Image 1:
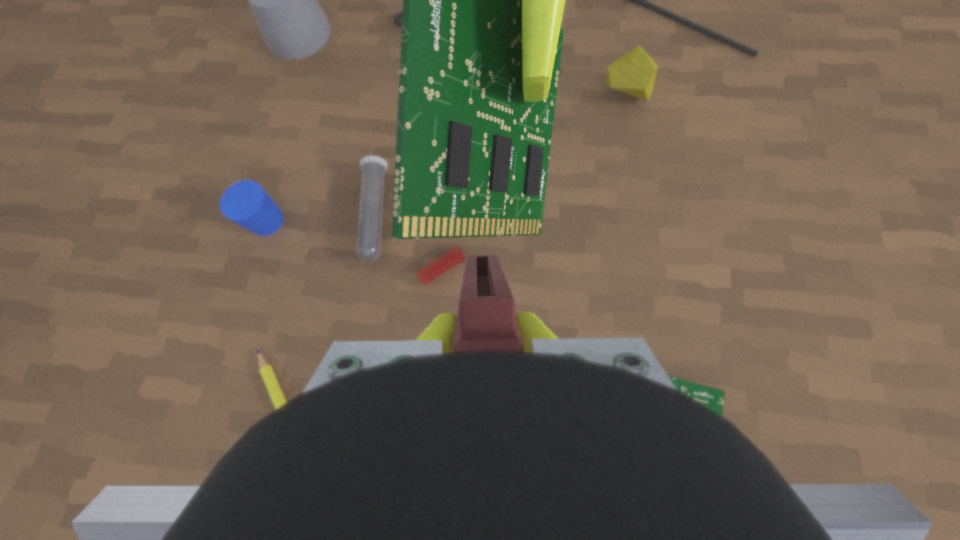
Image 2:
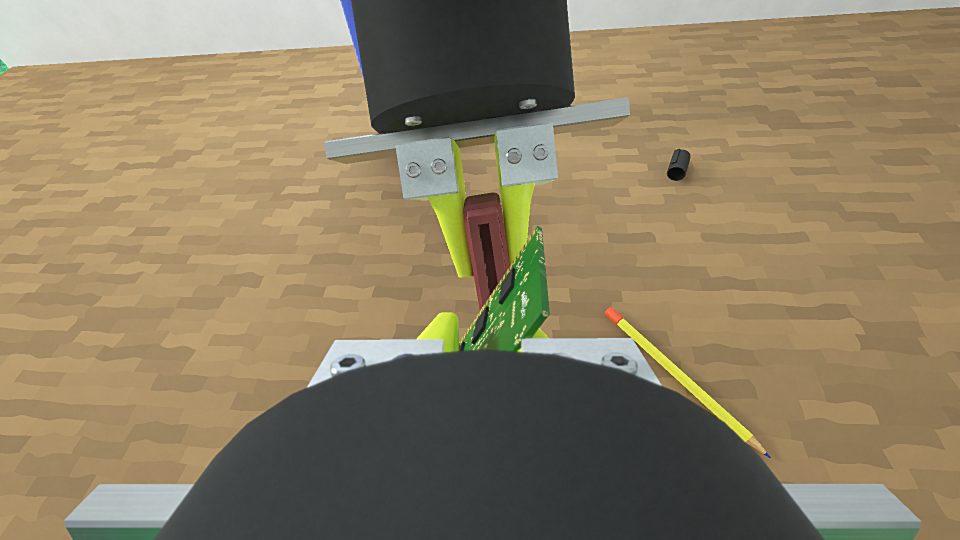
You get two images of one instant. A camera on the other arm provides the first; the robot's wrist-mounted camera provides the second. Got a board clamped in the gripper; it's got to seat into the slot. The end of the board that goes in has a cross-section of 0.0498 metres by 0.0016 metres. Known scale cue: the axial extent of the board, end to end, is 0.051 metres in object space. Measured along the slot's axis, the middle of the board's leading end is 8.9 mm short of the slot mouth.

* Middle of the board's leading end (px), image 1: (481, 236)
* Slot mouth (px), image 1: (483, 271)
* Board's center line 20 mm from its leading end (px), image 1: (489, 142)
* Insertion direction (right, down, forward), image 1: [0.03, 0.98, 0.18]
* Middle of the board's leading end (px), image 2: (494, 293)
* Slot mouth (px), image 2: (495, 298)
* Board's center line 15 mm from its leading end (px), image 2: (490, 317)
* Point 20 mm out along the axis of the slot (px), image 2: (497, 329)
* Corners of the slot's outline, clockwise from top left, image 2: (478, 224), (488, 223), (509, 363), (500, 364)
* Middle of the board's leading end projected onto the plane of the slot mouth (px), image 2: (493, 282)
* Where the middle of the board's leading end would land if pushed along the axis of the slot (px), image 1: (482, 275)
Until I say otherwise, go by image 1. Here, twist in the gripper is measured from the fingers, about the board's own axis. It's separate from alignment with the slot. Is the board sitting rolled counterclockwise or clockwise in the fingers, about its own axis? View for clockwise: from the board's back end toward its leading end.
Clockwise
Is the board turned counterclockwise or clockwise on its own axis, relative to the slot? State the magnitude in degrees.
39 deg clockwise
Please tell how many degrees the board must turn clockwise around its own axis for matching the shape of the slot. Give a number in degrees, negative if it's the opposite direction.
-39
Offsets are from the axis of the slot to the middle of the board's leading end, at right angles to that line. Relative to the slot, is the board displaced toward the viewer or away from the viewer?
Toward the viewer
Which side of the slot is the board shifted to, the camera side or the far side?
The camera side, 6 mm.
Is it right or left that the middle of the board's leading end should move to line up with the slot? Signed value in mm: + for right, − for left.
0
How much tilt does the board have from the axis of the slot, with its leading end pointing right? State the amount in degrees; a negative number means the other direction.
-6
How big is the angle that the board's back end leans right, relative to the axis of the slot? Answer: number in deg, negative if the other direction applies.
6
